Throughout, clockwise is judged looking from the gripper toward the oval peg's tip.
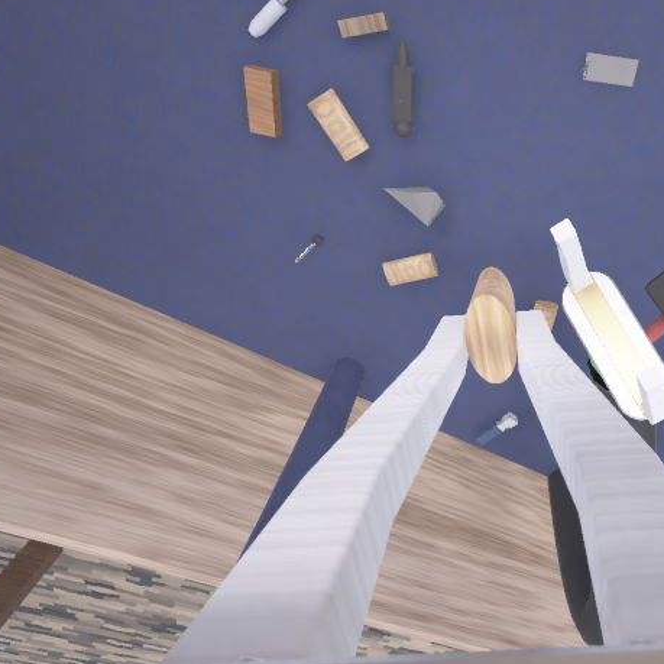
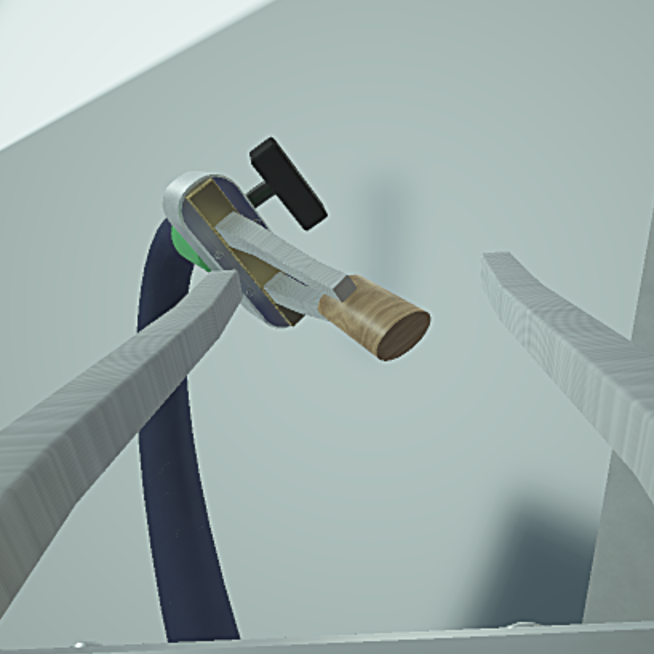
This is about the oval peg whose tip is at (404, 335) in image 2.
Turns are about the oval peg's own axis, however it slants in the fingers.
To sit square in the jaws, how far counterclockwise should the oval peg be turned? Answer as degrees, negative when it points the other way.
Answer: -5
